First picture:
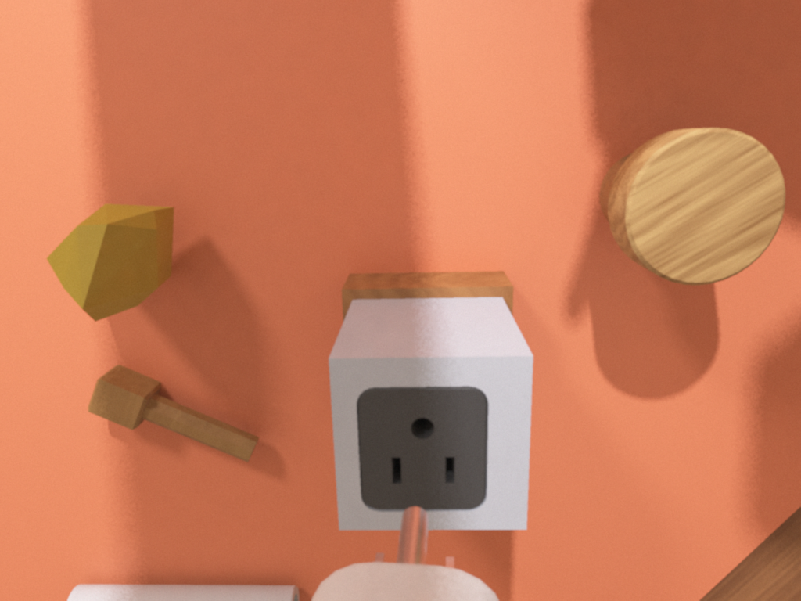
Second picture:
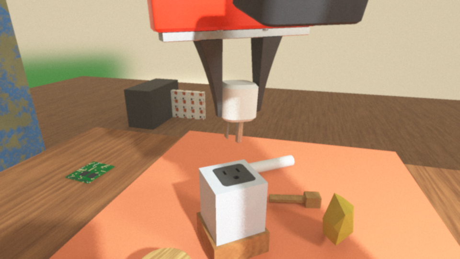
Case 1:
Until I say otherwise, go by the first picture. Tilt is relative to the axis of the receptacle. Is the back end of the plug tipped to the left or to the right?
left

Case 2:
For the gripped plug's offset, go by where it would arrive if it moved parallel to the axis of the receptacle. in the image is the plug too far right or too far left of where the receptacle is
too far left

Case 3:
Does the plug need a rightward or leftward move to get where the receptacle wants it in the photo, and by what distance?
Rightward, 1.6 mm

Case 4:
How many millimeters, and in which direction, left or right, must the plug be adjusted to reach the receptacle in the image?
1.6 mm, right
